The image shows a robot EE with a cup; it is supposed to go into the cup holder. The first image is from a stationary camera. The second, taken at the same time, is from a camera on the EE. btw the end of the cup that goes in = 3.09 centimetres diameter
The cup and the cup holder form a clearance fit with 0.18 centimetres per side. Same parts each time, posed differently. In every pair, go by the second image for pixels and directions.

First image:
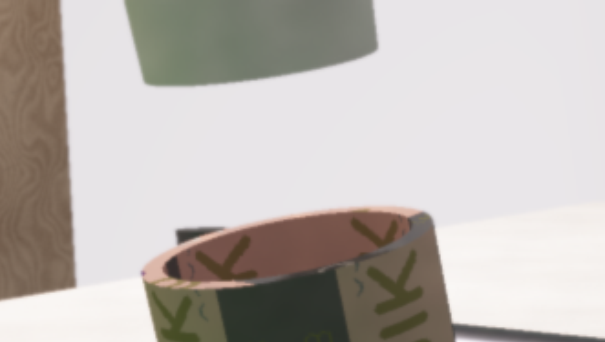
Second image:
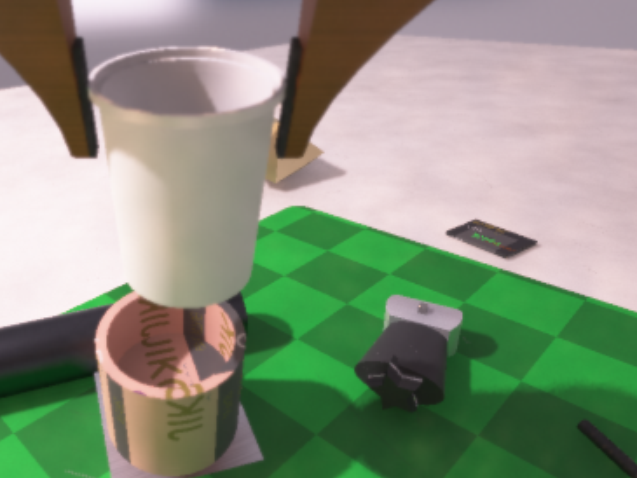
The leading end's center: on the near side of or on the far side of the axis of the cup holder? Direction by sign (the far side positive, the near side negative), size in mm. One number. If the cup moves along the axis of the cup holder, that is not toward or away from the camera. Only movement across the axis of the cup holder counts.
-0.3
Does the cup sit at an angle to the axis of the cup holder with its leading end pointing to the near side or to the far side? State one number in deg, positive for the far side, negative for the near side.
-2
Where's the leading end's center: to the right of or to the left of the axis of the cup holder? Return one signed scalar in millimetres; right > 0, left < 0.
+4.5
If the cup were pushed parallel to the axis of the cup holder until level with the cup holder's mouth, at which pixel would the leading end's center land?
x=187, y=335

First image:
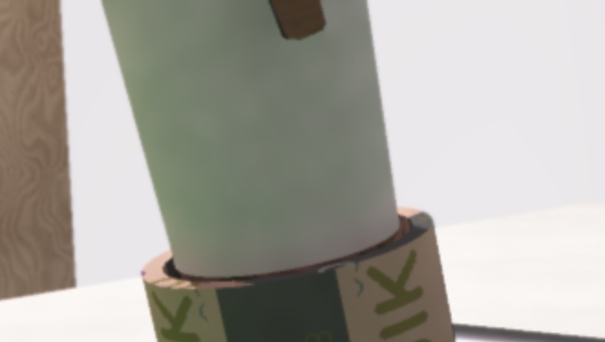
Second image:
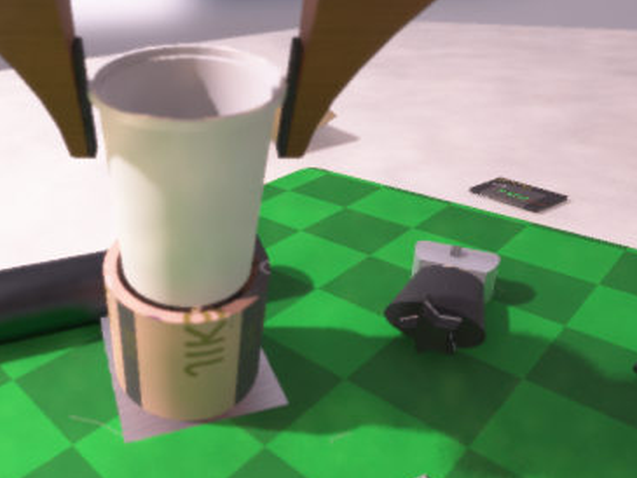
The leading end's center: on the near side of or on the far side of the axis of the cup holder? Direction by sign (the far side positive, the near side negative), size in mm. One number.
0.0
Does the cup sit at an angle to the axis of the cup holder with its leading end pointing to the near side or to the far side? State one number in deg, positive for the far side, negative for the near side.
0
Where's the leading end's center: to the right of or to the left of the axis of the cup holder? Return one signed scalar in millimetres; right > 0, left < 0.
0.0
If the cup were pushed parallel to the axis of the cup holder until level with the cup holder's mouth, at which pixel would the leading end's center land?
x=187, y=261

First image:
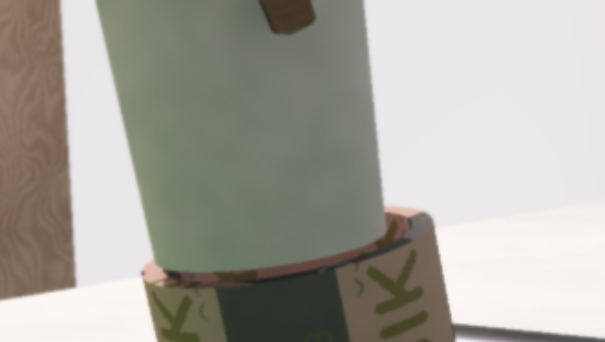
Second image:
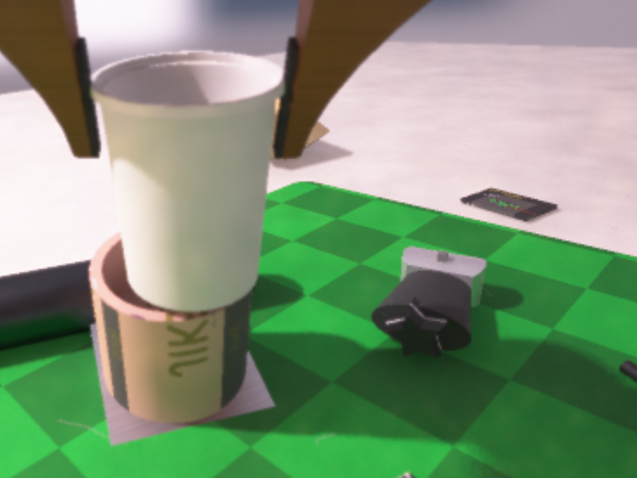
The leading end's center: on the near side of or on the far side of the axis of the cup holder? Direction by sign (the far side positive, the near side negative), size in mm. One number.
-4.6
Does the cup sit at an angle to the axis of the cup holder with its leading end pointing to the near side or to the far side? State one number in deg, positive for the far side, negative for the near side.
-3
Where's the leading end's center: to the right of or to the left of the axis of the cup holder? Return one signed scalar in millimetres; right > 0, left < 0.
+5.1
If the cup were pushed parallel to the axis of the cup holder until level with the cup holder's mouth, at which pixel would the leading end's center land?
x=192, y=275

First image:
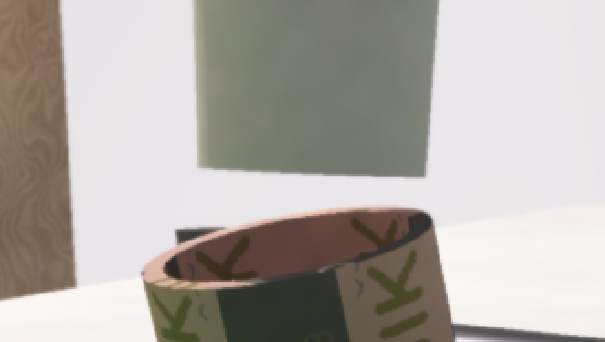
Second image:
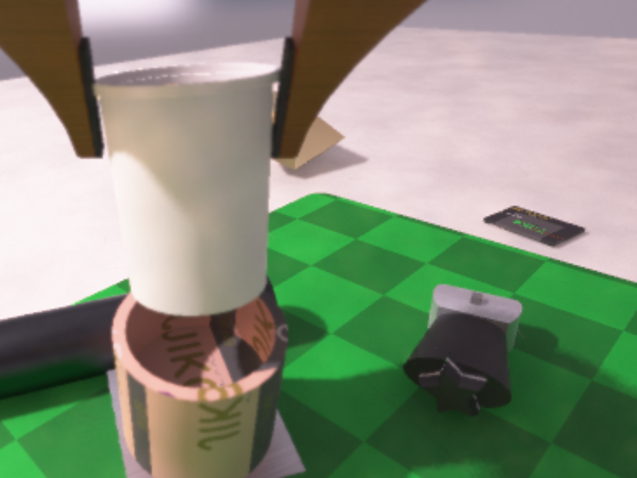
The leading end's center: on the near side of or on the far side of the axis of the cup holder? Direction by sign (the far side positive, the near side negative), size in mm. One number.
+5.8
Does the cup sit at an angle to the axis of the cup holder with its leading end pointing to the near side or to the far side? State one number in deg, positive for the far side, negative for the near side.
-15
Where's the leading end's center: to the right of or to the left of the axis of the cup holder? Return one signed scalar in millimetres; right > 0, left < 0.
-0.6
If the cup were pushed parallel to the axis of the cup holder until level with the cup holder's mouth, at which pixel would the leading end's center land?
x=197, y=307

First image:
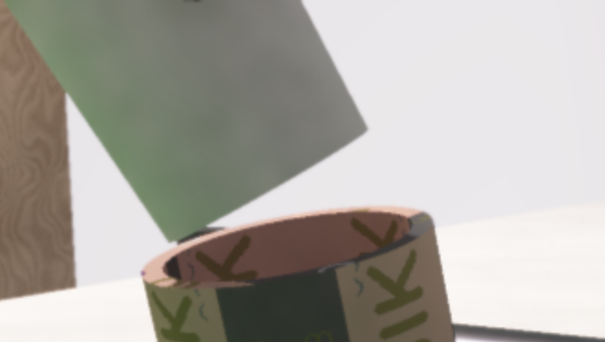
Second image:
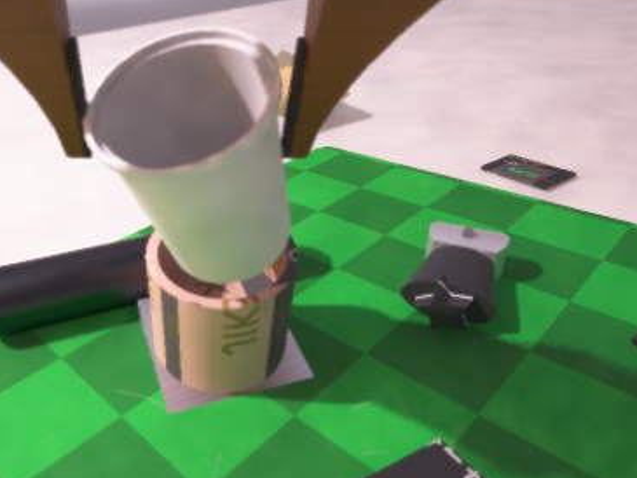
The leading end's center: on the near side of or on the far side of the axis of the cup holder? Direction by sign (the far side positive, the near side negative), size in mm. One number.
-1.4
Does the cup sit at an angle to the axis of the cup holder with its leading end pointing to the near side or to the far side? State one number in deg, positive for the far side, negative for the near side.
+16
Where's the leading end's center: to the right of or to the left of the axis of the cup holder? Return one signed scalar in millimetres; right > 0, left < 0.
+1.7
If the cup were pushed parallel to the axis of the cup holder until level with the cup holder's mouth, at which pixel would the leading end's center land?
x=227, y=254
